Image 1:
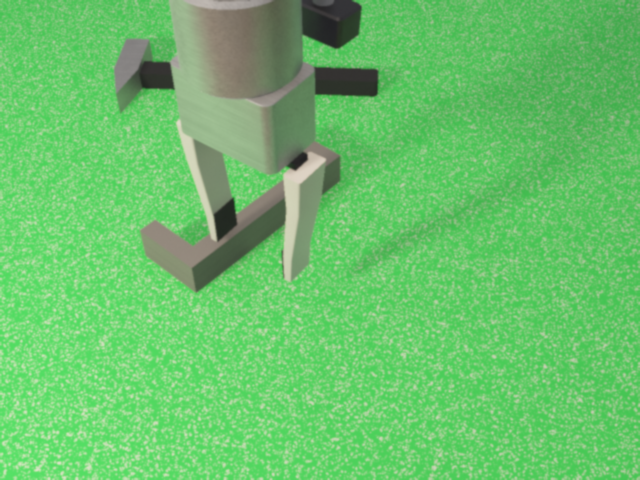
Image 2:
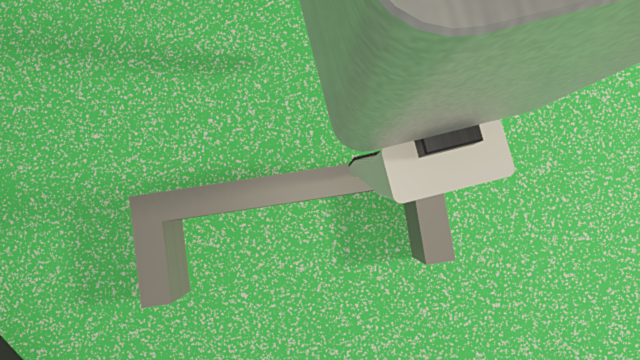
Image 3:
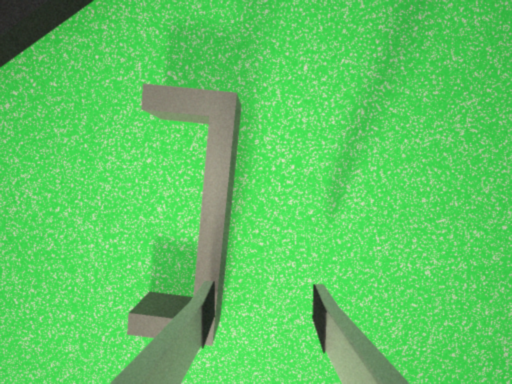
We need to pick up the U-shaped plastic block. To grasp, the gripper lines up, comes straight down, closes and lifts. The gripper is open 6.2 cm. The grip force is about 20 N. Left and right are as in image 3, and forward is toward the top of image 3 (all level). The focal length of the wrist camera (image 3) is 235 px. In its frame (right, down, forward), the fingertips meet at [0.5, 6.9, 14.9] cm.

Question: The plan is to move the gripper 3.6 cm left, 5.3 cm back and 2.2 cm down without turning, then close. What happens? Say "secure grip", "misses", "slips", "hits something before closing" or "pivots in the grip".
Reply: misses

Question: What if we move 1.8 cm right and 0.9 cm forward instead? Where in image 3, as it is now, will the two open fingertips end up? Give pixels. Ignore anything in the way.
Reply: [242, 284] and [341, 287]

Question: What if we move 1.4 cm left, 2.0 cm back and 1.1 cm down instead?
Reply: [199, 316] and [288, 319]

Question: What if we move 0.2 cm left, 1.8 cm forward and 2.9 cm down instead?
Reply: [220, 255] and [302, 257]

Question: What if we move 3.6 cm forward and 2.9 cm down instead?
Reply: [222, 231] and [305, 233]
